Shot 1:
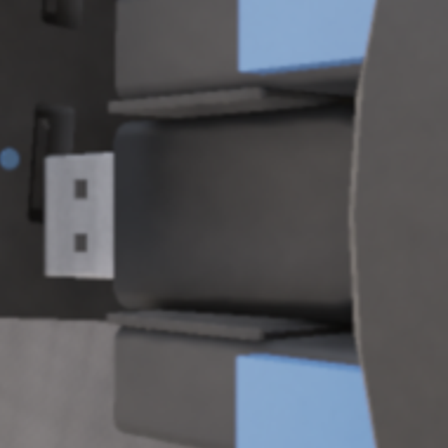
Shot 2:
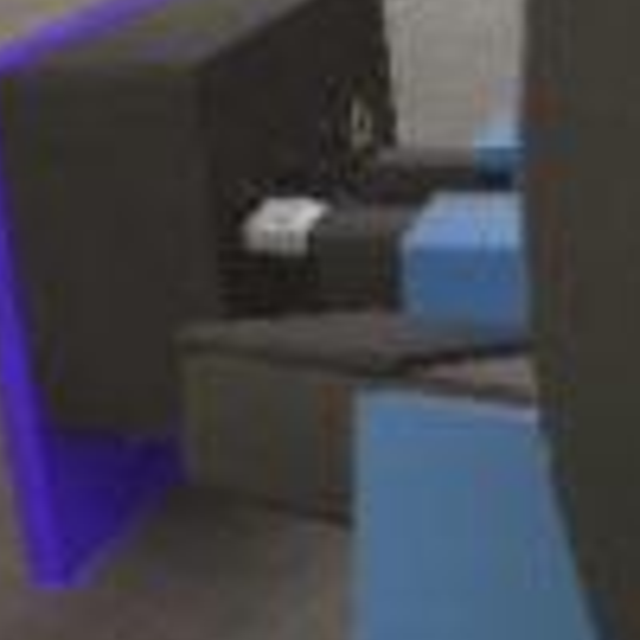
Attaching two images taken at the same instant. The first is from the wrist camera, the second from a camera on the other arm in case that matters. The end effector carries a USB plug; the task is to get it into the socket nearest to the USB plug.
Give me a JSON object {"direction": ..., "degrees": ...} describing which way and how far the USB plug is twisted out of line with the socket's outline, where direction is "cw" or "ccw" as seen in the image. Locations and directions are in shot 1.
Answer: {"direction": "ccw", "degrees": 4}

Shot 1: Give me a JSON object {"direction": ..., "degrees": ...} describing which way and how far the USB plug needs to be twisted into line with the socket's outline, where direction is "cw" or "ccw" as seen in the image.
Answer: {"direction": "cw", "degrees": 4}

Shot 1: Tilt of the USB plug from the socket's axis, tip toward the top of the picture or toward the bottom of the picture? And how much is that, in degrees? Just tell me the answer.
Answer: 1 degree down

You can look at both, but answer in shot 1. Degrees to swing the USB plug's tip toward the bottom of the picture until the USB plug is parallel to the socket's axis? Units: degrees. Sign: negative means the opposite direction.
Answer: -1

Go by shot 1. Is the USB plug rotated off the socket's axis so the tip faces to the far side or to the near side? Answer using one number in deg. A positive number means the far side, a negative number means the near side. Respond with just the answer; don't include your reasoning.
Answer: -4

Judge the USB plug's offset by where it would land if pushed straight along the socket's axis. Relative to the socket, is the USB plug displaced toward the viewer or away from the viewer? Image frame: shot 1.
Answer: Toward the viewer

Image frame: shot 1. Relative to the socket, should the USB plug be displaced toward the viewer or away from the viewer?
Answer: Away from the viewer

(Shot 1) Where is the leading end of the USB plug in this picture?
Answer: [61, 216]

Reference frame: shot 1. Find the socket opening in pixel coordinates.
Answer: [51, 164]

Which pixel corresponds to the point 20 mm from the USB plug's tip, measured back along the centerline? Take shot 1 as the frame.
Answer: [200, 214]

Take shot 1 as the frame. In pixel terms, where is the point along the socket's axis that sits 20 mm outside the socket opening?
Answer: [175, 159]

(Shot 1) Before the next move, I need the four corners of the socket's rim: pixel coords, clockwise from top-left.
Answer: [35, 101], [75, 108], [67, 225], [26, 222]

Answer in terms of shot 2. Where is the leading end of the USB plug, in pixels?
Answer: [257, 224]

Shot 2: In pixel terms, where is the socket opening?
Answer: [250, 219]

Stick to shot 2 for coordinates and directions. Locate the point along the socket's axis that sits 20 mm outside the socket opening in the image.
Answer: [356, 220]

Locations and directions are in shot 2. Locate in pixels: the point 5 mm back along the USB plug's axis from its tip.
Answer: [284, 226]

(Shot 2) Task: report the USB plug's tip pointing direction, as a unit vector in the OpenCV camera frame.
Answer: [-0.95, -0.05, 0.32]

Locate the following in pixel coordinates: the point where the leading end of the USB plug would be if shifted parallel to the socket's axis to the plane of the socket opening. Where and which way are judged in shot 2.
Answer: [238, 224]

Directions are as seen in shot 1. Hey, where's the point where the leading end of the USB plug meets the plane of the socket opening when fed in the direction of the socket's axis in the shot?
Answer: [40, 216]
